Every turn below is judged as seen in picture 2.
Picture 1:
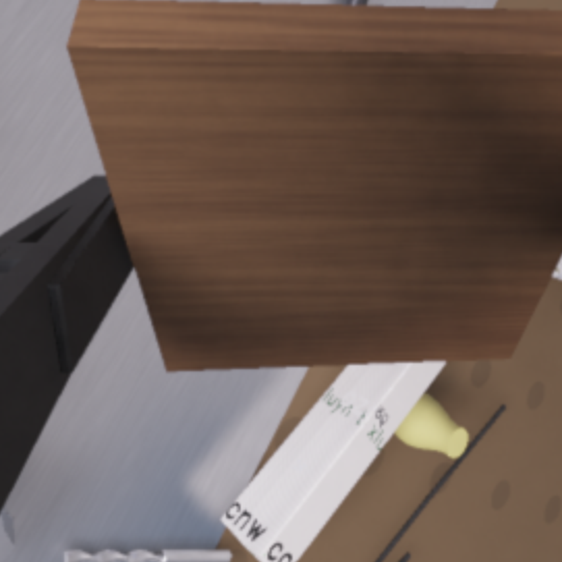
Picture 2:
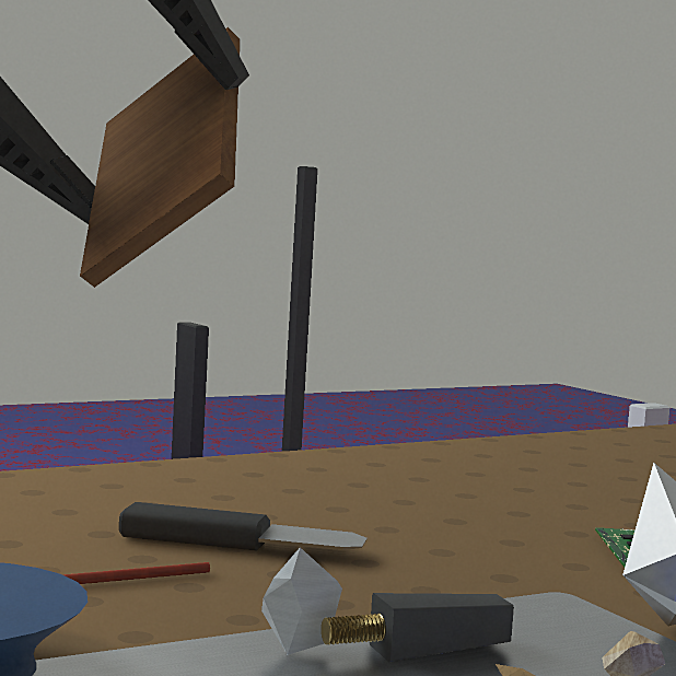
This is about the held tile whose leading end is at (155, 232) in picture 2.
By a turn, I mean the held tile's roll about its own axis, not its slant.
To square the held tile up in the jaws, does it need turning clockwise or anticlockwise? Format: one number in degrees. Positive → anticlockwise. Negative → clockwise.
5
